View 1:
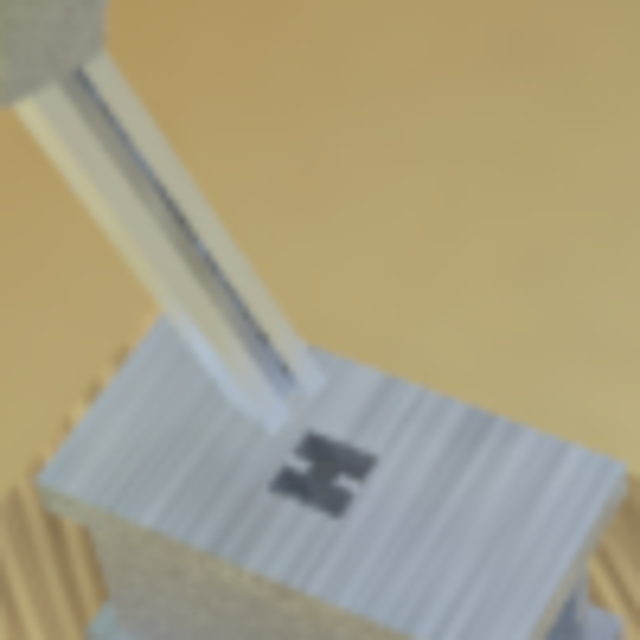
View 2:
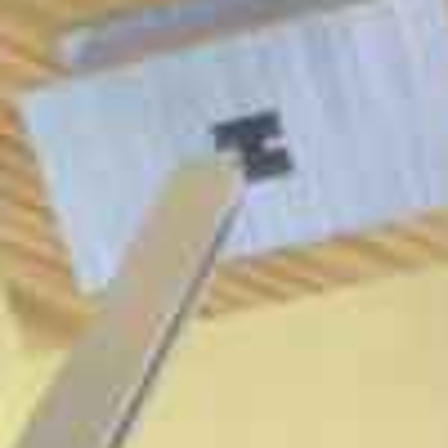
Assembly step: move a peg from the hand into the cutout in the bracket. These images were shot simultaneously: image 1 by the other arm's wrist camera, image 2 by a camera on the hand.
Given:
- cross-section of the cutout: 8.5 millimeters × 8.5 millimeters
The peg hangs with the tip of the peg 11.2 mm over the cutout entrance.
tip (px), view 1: [278, 390]
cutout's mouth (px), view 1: [323, 473]
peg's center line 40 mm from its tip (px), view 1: [93, 129]
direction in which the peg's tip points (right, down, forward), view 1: [0.32, 0.58, 0.74]
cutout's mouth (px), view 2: [251, 149]
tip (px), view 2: [212, 186]
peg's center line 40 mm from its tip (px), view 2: [97, 401]
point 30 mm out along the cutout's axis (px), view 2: [234, 240]
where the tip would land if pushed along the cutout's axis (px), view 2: [219, 155]
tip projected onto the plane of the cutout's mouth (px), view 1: [290, 458]

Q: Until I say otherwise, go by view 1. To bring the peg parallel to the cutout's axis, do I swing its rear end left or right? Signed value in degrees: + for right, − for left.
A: 17

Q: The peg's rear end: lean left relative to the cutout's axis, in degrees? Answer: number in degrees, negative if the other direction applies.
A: 17

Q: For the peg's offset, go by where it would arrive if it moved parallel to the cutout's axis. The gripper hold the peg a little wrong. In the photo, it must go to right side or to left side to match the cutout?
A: Right side

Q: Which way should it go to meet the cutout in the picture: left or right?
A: Right

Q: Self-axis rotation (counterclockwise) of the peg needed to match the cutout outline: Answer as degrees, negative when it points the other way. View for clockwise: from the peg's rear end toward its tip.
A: 19

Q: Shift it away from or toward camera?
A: Toward

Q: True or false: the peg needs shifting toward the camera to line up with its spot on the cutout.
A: True

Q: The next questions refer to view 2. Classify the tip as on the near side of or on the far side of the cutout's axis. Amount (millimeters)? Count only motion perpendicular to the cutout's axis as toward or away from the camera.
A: far side, 1.6 mm
